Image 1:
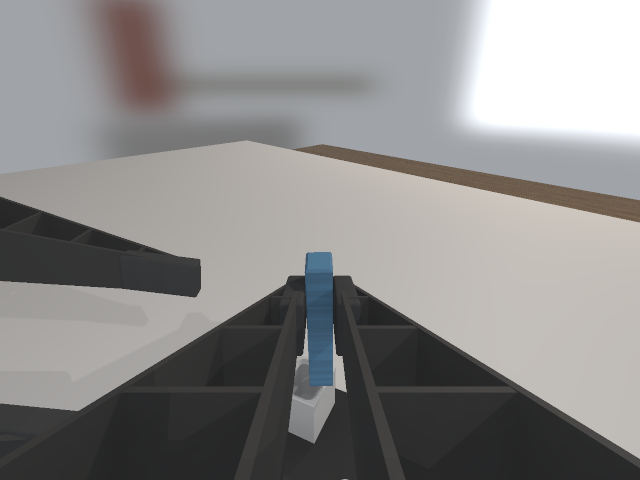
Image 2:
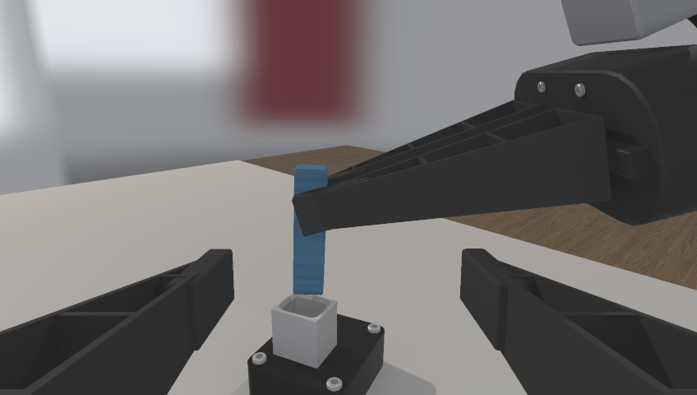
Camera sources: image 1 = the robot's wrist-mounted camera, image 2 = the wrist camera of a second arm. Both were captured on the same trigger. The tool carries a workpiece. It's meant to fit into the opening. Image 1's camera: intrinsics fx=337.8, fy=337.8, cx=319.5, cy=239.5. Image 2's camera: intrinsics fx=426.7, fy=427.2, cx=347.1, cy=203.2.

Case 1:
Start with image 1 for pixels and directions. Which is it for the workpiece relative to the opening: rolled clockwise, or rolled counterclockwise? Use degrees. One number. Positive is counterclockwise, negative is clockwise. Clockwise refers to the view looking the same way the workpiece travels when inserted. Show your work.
Across its tip, its midline runs from [311, 374] to [330, 374]
Matched to the opening, that would run from [312, 371] to [330, 377]
So it's rolled about 25° counterclockwise
Final answer: 25
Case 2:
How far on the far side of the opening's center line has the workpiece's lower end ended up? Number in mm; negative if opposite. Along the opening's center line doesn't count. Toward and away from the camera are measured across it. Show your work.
Image 1: tip at [321, 374], opening at [305, 378]
Image 2: tip at [308, 290], opening at [304, 304]
Let g be the gap along the axis, d the offset away from image 1's camera, and s the offset to the right in image 1
s ≈ 7.3 mm
In image 1 it looks 1.3 mm out along the axis: 0.67 g + 0.74 d - 0.02 s = 1.3
In image 2 it looks 2.0 mm across the axis (right is positive): -1.0 d + 0.07 s = 2.0
Solving: g = 3.8 mm, d = -1.5 mm
Final answer: -1.5
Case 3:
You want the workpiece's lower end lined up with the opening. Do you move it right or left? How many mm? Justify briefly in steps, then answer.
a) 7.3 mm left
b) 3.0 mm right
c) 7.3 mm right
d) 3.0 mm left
Tip at [321, 374], opening at [305, 378]
Gap along the axis ≈ 3.7 mm
Pushed straight in, it lands at [321, 380]
Its miss has a component of 15.4 px right
Scale that way ≈ 2.11 px/mm
Offset = 15.4 / 2.11 = 7.3 mm
Final answer: a
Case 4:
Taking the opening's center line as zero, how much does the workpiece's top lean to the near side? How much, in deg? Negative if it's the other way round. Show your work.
If it were straight, the workpiece would be seen about 43° from end-on
It's seen about 41° from end-on
Its top leans 43 - 41 = 2° to the near side, so its tip points to the far side
Final answer: 2
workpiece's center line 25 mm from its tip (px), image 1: [320, 334]
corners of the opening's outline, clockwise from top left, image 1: [301, 360], [327, 369], [310, 398], [282, 387]
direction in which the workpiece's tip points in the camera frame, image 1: [0.02, 0.89, 0.46]
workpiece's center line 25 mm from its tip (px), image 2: [309, 243]
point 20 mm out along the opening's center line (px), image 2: [304, 266]
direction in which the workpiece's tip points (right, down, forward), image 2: [-0.05, 0.95, 0.31]
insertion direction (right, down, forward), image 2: [-0.01, 0.95, 0.30]
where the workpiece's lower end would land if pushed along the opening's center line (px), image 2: [308, 296]
